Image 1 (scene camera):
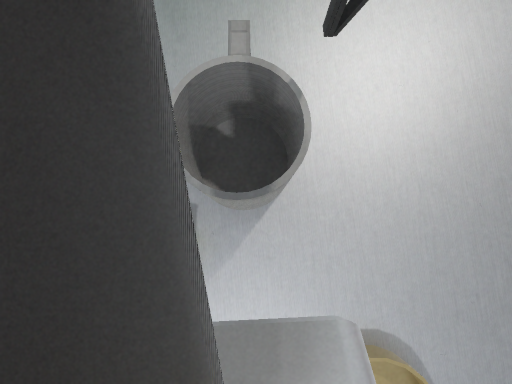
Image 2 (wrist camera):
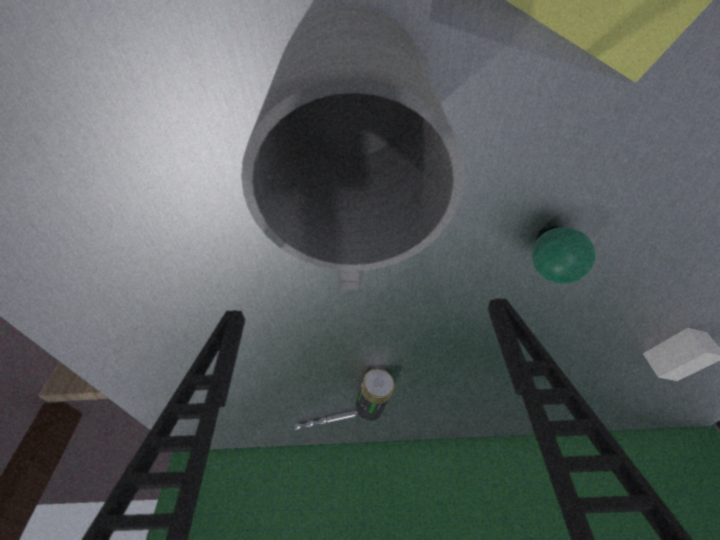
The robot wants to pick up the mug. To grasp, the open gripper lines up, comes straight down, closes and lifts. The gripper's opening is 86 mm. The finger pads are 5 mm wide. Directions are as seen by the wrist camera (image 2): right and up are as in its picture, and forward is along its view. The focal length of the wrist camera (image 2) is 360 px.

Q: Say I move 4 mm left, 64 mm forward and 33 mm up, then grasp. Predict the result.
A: It's held firmly, and lifts cleanly.
